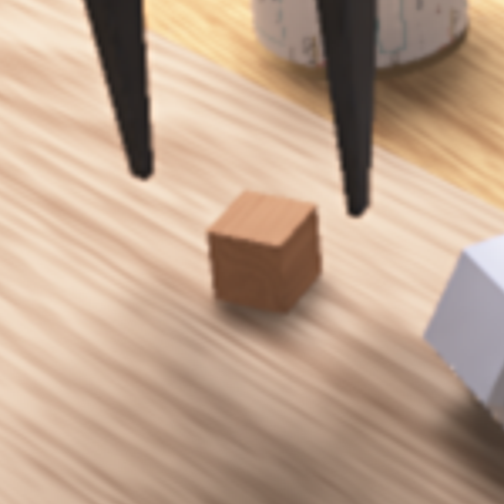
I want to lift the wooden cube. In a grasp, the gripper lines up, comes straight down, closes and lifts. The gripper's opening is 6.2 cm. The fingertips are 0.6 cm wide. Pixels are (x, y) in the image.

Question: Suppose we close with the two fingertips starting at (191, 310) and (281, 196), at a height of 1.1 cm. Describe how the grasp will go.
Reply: It's held firmly, and lifts cleanly.
